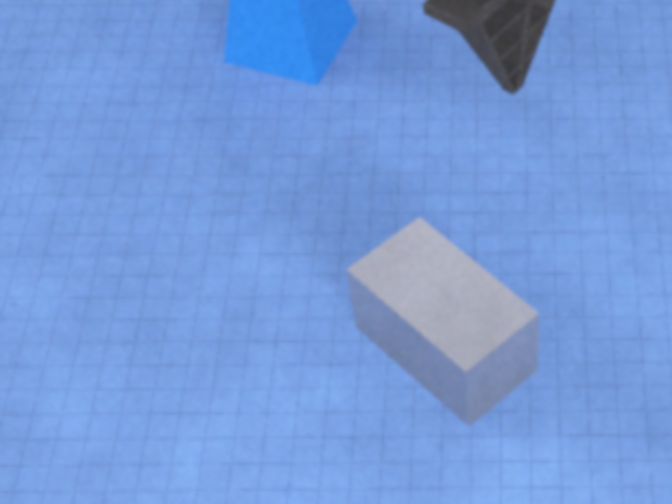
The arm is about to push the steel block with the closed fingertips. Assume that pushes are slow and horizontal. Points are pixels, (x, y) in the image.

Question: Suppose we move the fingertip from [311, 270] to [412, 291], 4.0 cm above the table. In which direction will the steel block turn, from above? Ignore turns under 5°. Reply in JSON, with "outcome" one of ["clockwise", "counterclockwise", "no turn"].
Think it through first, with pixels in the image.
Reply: In the image, it goes mostly right.
The center of mass is at [443, 320]. Projected to the push's height, it's at [442, 299].
The push's line passes through the center of mass.
Pushing right, through the center of mass, slides it with almost no turn.
Answer: {"outcome": "no turn"}
